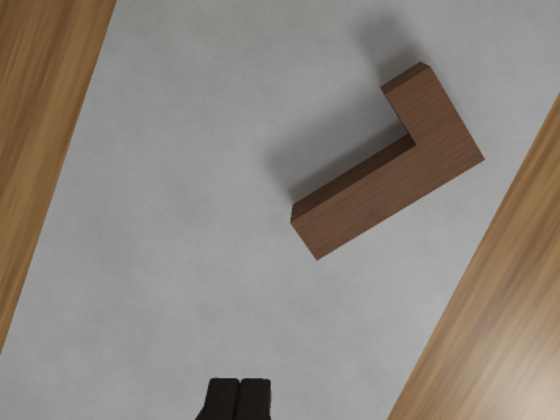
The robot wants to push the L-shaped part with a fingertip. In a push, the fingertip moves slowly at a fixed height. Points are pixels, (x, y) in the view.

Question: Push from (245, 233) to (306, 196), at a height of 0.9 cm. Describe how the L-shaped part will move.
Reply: It slides along with almost no turn.
